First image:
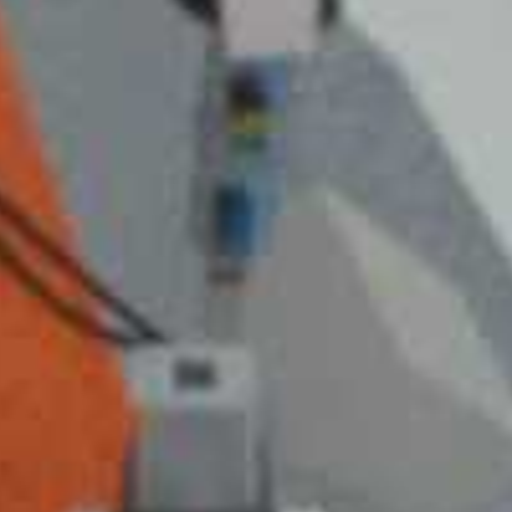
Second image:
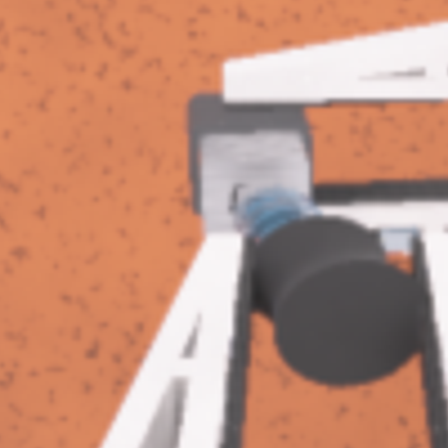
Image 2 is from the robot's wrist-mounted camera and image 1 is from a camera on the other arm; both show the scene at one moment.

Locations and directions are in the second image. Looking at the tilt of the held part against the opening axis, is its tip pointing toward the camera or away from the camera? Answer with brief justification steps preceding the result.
Tip at (259, 195)
30 mm back along its center line: (318, 276)
If it were straight, that would be at (277, 302)
The difference has a component of 17.1 px toward the camera
At about 8.56 px/mm, that's 17.1 / 8.56 = 2.0 mm
Its back end leans asin(2.0 / 30) = 4° that way, so its tip points away from the camera
So: away
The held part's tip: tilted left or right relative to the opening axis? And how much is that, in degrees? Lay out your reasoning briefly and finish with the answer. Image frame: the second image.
Tip at (259, 195)
30 mm back along its center line: (318, 276)
If it were straight, that would be at (277, 302)
The difference has a component of 44.9 px right
At about 9.51 px/mm, that's 44.9 / 9.51 = 4.7 mm
Its back end leans asin(4.7 / 30) = 9° that way, so its tip points left
So: 9° left
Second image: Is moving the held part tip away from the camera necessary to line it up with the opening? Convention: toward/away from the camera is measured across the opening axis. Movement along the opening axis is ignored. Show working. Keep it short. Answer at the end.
The second image: tip at (259, 195), opening at (255, 197)
The first image: tip at (220, 326), opening at (194, 374)
Let g be the gap along the axis, d the offset away from the second image's camera, and s the offset to the right in the second image
s ≈ 0.5 mm
In the second image it looks -0.2 mm out along the axis: 0.38 g + 0.92 d = -0.2
In the first image it looks 4.2 mm out along the axis: 0.92 g - 0.05 d - 0.4 s = 4.2
Solving: g = 4.7 mm, d = -2.1 mm
So: yes
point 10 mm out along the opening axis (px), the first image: (195, 266)
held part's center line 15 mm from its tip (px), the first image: (238, 167)
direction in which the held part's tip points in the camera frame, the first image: [-0.09, 0.83, 0.55]
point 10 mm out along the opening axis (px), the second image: (260, 228)
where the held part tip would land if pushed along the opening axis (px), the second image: (256, 181)
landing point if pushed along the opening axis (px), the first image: (219, 375)
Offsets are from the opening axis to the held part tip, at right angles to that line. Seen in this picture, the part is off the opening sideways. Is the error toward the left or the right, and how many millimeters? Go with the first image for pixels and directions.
Toward the right, 2.2 mm
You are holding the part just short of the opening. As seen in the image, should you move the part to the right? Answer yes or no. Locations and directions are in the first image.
No
